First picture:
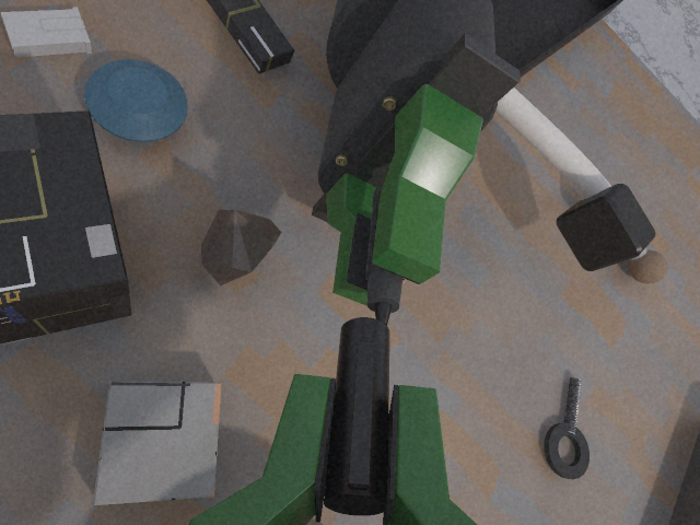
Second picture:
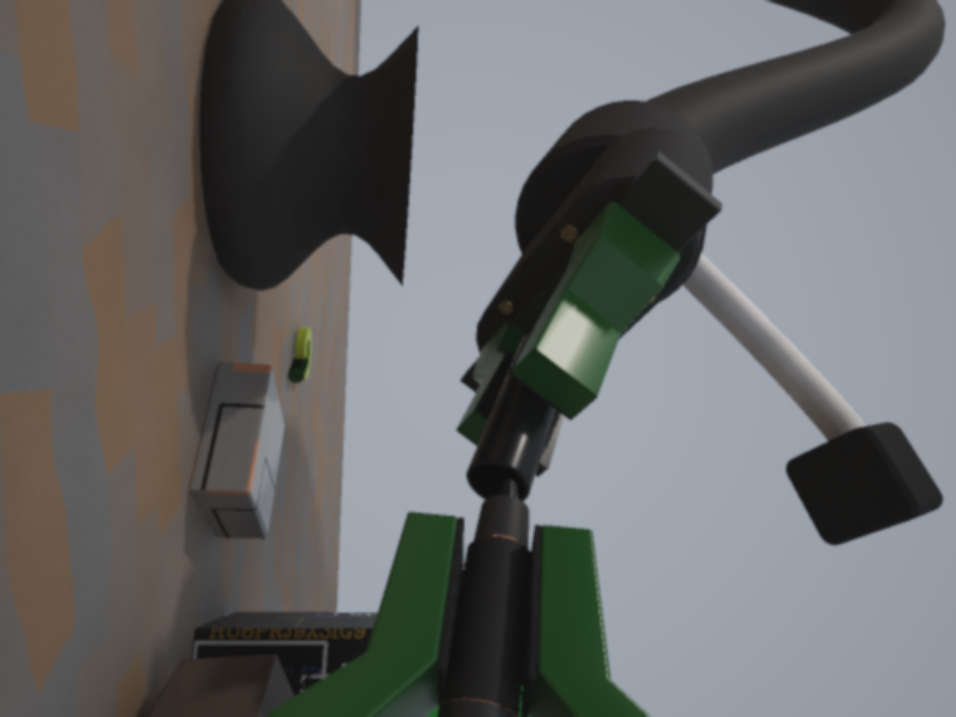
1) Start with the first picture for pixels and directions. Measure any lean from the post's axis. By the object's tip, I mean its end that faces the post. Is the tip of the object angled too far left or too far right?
Too far left
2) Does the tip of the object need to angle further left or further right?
Further right
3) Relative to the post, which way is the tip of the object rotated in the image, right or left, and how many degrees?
Left, 2 degrees
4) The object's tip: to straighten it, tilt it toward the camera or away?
Toward, by 9°.
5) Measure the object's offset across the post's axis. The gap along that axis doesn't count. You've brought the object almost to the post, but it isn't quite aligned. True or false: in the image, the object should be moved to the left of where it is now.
False
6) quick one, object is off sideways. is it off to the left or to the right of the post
to the left
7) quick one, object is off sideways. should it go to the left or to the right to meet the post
to the right
